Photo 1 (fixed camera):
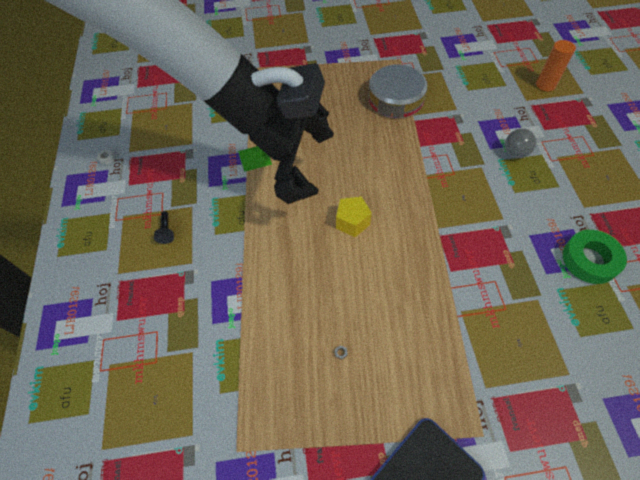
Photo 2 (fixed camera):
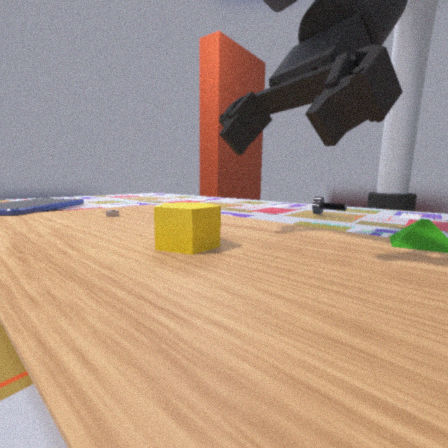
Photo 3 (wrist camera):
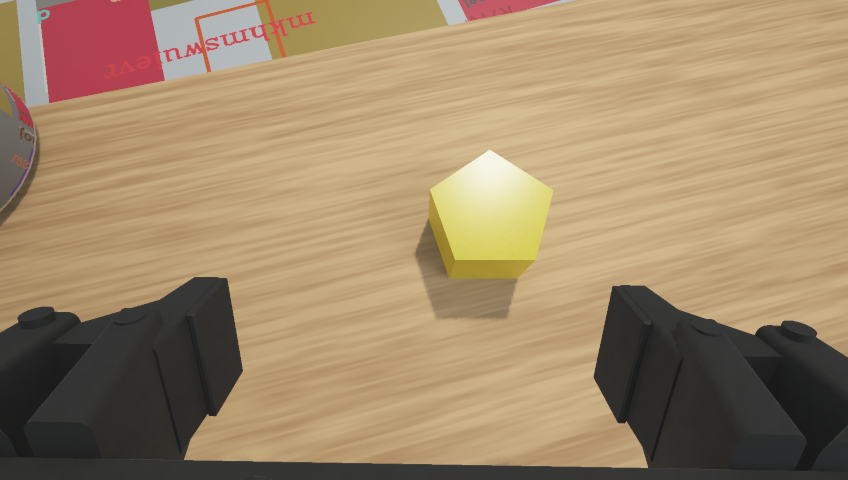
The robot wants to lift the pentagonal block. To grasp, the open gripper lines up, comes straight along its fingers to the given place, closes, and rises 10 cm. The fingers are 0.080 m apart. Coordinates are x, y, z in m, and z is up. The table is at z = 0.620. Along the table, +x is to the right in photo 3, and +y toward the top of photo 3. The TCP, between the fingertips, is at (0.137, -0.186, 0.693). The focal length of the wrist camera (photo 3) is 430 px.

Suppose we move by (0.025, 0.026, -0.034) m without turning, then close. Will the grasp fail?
Yes

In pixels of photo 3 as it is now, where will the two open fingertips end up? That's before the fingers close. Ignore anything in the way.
(371, 255) and (625, 260)

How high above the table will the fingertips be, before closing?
0.039 m
